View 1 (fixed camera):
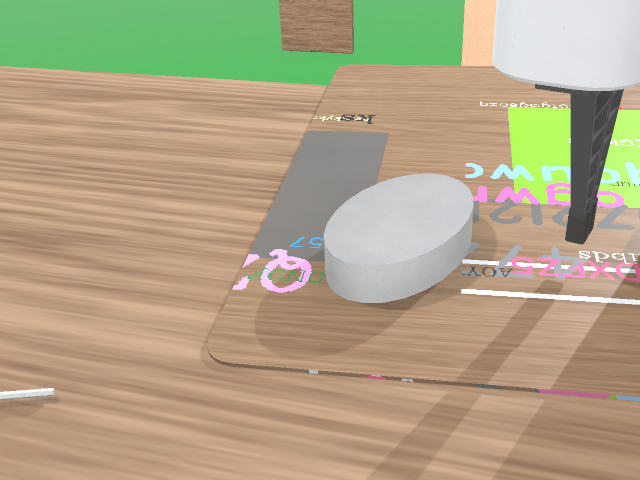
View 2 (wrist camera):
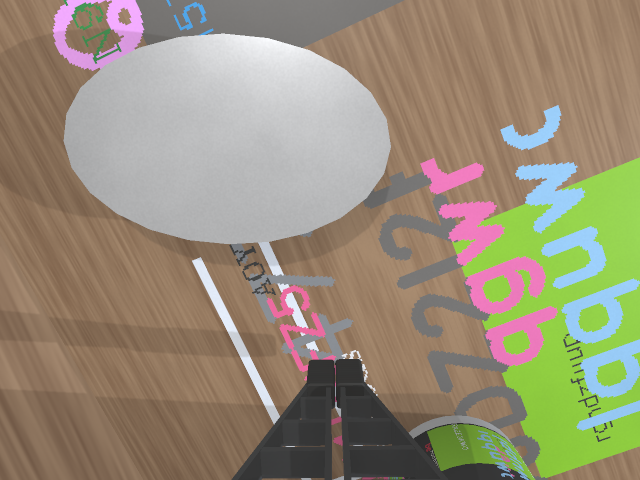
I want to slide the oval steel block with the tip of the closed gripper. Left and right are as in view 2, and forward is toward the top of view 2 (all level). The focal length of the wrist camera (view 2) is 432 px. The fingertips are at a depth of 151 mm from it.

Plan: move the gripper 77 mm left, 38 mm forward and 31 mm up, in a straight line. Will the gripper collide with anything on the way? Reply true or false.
false

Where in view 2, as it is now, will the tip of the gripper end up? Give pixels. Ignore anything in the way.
(44, 292)

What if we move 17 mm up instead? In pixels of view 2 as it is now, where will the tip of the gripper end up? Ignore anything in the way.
(335, 398)

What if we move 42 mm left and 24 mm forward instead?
(210, 303)
